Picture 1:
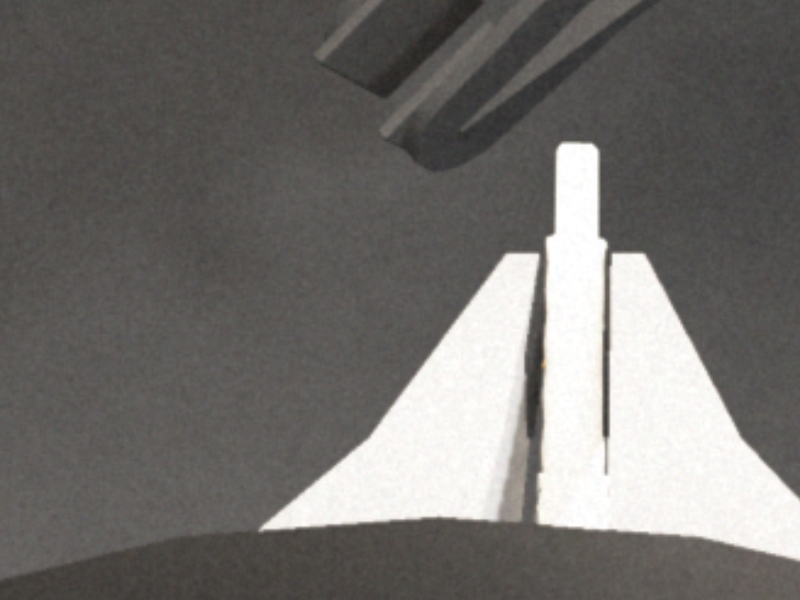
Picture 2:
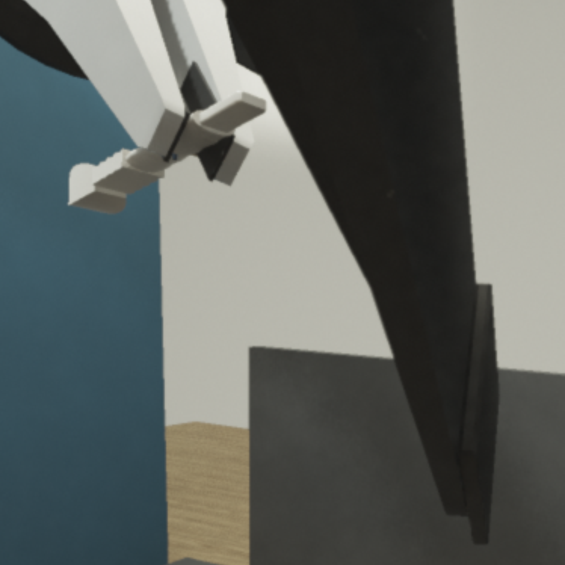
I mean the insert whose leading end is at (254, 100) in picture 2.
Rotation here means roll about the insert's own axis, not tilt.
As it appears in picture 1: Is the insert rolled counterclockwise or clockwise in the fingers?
clockwise
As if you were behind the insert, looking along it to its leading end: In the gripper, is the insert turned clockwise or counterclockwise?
clockwise
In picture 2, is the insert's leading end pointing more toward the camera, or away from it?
toward
